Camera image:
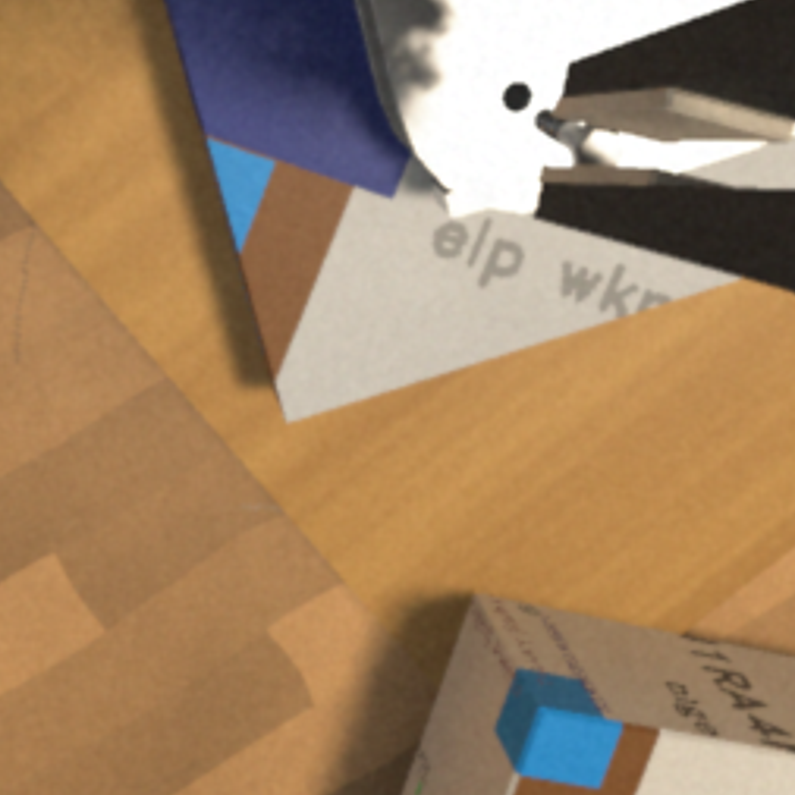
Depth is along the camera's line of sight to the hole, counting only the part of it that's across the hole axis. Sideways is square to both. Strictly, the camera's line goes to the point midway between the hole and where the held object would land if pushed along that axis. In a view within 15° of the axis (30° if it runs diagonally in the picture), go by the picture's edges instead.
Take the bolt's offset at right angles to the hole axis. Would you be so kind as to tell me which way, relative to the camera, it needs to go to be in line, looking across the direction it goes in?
Away from the camera
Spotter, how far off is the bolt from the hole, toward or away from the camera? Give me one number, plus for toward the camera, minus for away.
+2.5 mm
